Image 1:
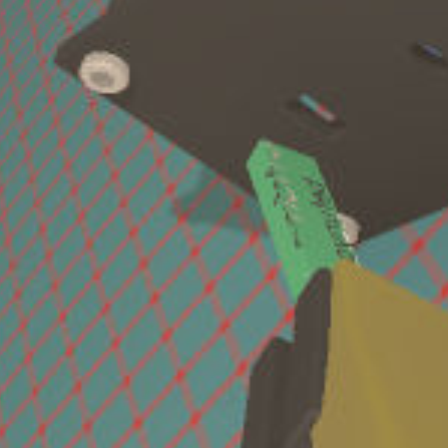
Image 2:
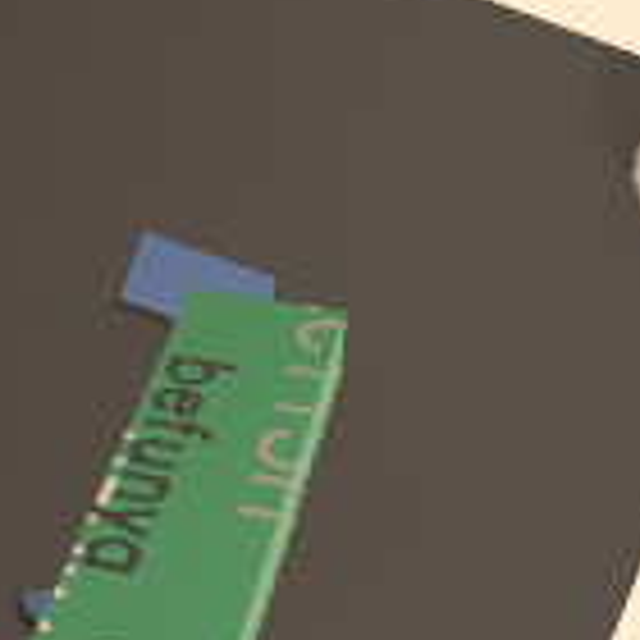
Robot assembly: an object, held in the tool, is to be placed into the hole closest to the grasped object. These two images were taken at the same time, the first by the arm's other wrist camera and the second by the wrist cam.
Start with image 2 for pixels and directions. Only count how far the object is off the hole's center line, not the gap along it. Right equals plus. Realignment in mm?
-4.3 mm
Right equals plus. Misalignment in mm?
4.3 mm
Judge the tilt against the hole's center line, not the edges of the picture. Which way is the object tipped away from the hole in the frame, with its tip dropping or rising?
rising
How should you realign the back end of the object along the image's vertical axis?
Tilt it up
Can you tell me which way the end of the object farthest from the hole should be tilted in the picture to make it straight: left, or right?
Right
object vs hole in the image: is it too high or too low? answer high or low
low
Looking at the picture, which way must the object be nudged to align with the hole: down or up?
Up
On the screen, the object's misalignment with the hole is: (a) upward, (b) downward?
(b) downward
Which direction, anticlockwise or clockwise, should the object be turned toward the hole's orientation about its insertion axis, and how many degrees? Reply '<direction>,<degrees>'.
clockwise,13.1
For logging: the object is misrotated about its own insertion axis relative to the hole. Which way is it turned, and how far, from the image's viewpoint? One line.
counterclockwise 13.1 degrees
